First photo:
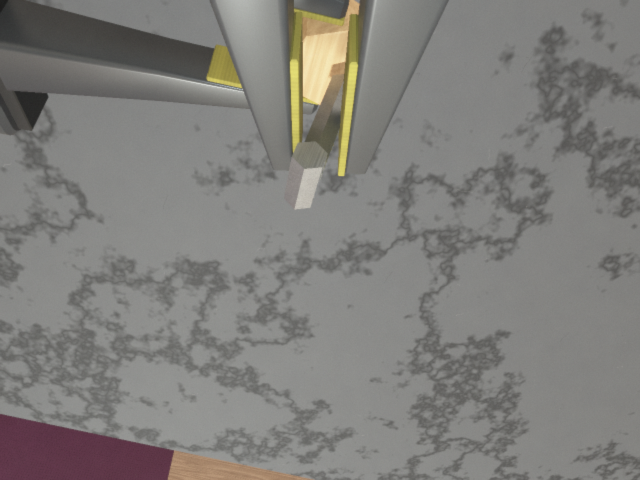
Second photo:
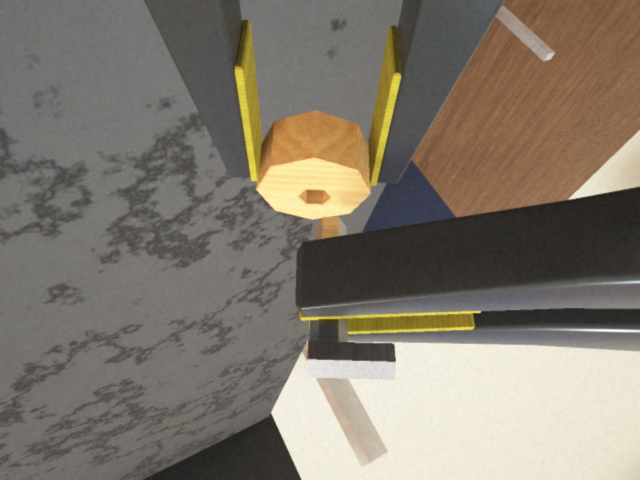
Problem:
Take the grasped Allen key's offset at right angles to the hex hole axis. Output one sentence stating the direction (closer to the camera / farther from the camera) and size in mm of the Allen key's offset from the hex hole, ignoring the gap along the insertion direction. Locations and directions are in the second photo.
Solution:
The Allen key is 1 mm closer to the camera.
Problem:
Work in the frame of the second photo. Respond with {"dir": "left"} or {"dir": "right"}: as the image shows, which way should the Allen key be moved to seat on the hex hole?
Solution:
{"dir": "left"}
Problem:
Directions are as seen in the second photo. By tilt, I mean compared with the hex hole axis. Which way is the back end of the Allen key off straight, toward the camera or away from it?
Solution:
Toward the camera, by 16°.
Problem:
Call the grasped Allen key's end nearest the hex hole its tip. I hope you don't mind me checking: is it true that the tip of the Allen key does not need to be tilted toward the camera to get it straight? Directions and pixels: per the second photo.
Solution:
No
